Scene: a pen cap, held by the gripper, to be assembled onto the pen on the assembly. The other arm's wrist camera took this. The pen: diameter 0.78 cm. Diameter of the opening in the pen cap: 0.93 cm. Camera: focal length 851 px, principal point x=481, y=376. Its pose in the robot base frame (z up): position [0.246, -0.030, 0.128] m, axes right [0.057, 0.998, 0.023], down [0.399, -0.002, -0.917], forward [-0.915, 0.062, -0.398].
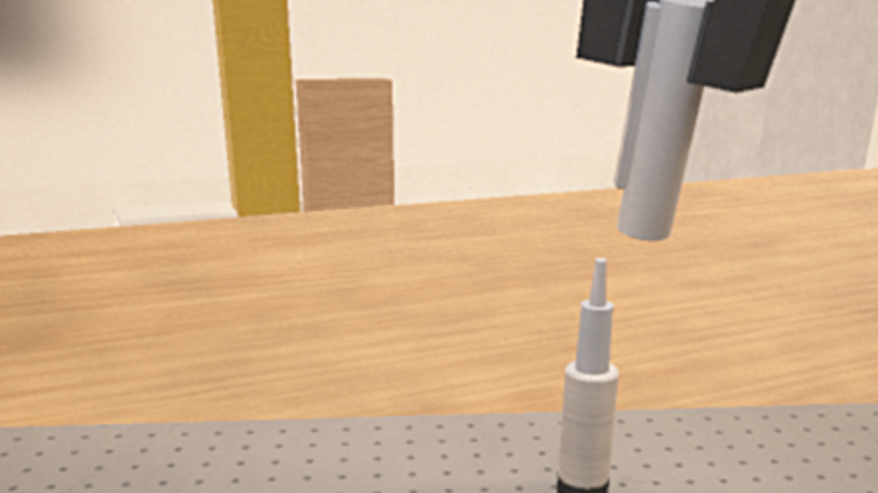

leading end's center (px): x=643, y=230
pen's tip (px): x=601, y=259
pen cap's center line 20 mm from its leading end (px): x=661, y=142
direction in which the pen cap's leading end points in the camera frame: [-0.09, 0.84, 0.54]
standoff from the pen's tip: 0.0040 m
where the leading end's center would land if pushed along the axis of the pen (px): x=641, y=248
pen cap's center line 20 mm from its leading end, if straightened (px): x=652, y=138
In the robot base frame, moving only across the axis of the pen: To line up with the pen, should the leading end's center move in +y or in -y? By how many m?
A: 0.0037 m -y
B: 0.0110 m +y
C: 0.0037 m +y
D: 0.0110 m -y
D
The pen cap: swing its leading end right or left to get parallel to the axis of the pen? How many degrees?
6° right
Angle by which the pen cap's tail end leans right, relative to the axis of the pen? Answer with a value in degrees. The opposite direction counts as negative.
6
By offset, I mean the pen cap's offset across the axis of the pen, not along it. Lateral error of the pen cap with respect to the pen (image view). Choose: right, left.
Right
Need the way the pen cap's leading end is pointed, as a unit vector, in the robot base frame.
[-0.16, -0.06, -0.98]
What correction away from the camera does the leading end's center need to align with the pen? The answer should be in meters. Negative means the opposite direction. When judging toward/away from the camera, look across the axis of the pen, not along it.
-0.0120
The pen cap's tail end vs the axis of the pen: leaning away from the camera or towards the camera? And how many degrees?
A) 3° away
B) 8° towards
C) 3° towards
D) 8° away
B
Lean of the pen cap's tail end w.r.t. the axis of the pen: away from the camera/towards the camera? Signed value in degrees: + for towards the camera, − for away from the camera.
8
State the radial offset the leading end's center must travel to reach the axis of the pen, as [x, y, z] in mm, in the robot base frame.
[9.7, -11.0, 0.0]
